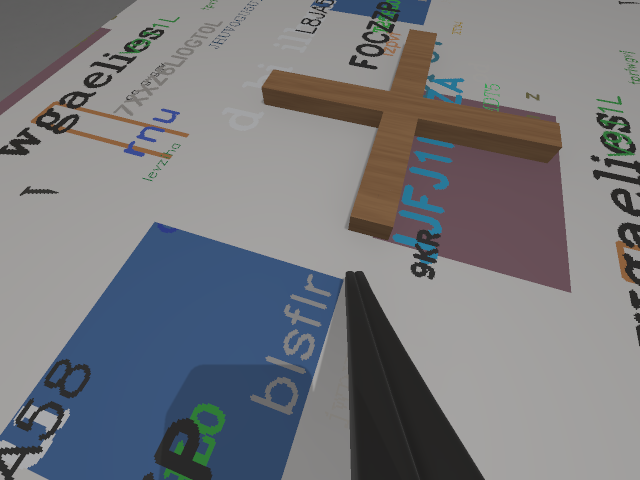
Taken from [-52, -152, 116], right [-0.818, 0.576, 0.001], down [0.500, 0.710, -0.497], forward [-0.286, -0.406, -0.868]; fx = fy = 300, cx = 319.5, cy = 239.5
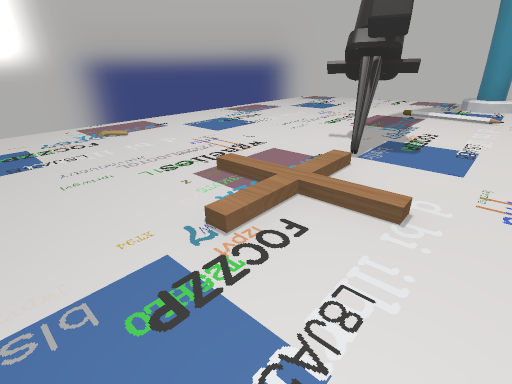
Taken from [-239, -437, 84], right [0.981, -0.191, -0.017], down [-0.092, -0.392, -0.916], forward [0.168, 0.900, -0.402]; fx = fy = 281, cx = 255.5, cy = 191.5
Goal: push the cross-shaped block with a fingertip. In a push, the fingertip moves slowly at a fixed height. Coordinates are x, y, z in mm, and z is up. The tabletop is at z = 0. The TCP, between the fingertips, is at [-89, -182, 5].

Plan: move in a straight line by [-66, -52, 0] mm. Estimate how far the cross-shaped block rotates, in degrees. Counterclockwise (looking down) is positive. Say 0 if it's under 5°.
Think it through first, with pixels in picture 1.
The push goes from [353, 280] to [390, 138].
In picture 1, it goes mostly up.
The center of mass is at [401, 113].
The push's line passes through the center of mass.
Pushing up, through the center of mass, slides it with almost no turn.
Answer: 0

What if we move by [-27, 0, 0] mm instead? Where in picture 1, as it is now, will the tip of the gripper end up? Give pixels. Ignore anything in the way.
[404, 245]

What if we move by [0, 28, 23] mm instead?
[420, 322]

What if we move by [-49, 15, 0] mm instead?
[466, 245]
